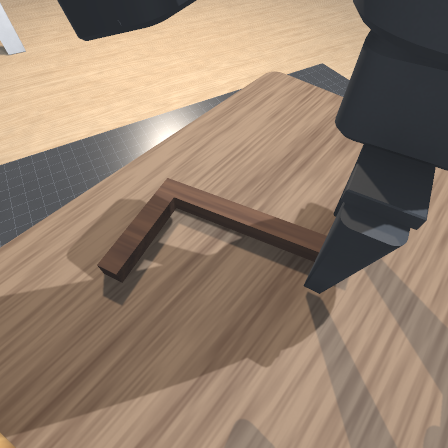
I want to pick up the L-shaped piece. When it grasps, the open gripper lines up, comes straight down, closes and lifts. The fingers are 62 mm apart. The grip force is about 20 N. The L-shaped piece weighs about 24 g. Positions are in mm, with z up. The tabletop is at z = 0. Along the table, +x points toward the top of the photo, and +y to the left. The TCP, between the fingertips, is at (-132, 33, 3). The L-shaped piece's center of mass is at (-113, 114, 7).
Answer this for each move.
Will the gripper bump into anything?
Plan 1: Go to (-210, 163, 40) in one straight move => Yes.
